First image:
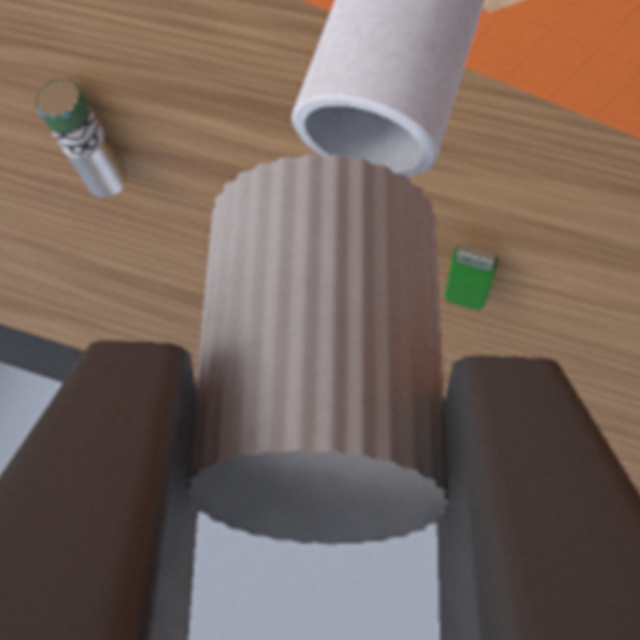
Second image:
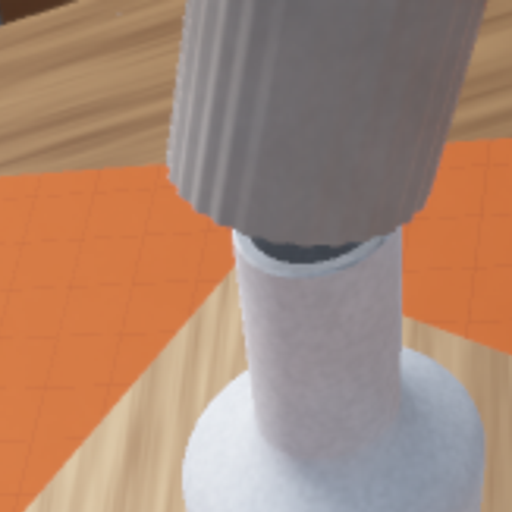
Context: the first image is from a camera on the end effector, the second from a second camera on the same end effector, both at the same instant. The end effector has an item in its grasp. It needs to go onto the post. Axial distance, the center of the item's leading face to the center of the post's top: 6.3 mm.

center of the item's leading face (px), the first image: [323, 220]
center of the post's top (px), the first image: [362, 140]
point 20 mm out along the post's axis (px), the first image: [283, 371]
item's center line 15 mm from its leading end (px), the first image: [319, 394]
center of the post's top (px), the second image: [315, 212]
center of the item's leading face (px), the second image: [298, 170]
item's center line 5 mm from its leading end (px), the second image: [314, 93]
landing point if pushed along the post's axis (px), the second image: [303, 246]
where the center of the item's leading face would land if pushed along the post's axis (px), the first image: [346, 153]
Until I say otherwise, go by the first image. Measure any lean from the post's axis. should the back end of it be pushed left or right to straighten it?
left
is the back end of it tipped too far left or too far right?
right
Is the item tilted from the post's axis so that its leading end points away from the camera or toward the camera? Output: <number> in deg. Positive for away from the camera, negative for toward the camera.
+11
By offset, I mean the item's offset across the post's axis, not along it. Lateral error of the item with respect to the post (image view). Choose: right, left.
Left
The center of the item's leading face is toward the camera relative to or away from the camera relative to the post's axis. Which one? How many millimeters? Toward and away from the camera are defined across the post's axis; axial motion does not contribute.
away, 3.2 mm
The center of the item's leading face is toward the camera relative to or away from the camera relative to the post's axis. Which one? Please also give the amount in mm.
away, 3.2 mm
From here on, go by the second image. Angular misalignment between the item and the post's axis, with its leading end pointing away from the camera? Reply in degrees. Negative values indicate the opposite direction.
-10
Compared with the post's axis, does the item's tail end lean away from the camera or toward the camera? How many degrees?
away, 10 degrees
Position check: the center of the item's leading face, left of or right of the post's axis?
left
